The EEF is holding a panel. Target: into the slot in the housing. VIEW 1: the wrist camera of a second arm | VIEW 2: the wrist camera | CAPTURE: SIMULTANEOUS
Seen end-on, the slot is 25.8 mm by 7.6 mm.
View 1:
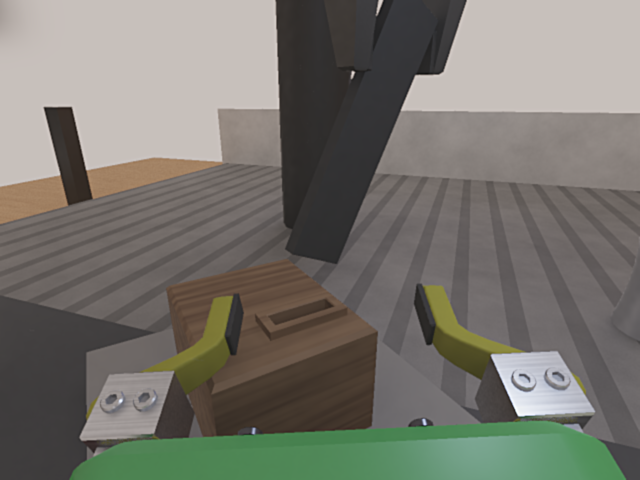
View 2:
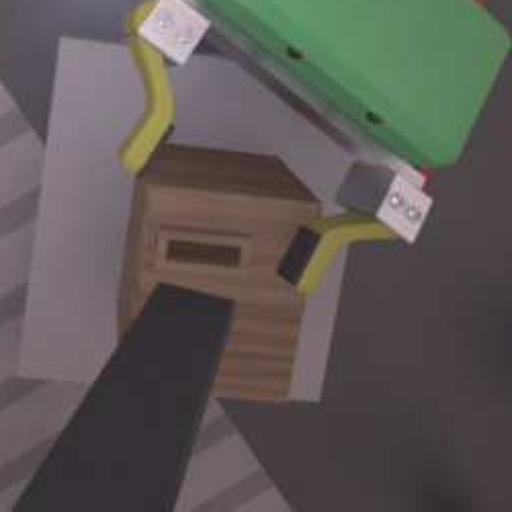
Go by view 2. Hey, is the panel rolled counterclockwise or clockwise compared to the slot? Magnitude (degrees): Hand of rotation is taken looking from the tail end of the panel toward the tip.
Counterclockwise, 7°
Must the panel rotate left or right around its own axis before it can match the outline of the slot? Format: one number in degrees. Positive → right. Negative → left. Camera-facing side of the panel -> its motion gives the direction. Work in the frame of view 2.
7
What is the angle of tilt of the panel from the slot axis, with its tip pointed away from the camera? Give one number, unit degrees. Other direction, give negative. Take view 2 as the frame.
12
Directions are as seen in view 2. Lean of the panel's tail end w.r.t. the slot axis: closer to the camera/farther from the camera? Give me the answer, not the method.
Closer
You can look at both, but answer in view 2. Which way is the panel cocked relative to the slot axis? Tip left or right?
Right
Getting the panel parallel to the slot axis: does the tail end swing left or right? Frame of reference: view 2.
Right
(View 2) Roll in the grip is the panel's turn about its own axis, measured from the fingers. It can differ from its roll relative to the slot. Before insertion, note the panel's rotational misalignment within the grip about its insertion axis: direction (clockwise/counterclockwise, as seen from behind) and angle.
Clockwise, 3°
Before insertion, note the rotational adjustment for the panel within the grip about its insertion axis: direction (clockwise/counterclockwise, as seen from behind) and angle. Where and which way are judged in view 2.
Counterclockwise, 3°
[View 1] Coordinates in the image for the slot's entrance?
(301, 310)
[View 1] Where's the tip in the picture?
(311, 257)
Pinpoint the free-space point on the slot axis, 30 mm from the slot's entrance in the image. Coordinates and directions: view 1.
(300, 238)
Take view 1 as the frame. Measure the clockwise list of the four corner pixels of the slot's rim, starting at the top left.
(267, 314), (325, 297), (334, 305), (275, 324)
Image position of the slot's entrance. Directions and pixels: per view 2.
(203, 254)
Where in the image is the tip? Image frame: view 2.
(195, 298)
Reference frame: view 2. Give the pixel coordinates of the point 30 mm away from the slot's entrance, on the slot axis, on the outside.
(224, 314)
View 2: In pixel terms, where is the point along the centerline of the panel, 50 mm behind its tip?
(132, 432)
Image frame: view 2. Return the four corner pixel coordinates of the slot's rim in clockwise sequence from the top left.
(168, 240), (242, 248), (238, 268), (165, 261)
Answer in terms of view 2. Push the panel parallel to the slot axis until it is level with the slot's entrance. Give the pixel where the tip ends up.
(185, 259)
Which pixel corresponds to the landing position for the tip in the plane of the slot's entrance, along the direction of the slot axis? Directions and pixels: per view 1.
(312, 303)
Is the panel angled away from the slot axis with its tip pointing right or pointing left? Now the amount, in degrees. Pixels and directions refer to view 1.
Left, 22°
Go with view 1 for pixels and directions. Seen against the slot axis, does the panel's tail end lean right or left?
Right
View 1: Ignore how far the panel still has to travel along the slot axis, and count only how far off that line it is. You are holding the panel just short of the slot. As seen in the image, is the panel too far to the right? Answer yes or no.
Yes
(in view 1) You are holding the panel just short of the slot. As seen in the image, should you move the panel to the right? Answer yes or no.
No
